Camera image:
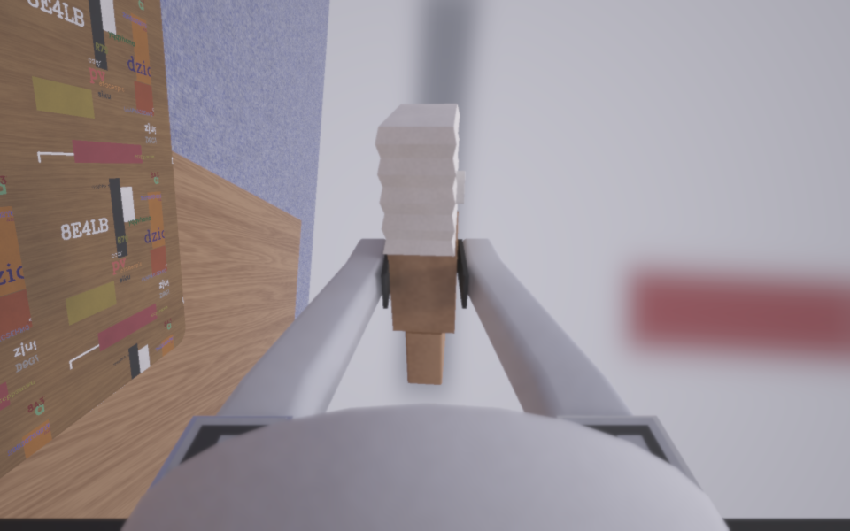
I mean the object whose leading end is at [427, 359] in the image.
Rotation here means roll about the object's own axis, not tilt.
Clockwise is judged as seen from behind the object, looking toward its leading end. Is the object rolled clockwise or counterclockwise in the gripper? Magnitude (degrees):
5.2° clockwise
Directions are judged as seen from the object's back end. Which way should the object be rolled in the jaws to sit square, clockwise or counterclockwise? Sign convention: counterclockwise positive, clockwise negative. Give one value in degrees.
5.2
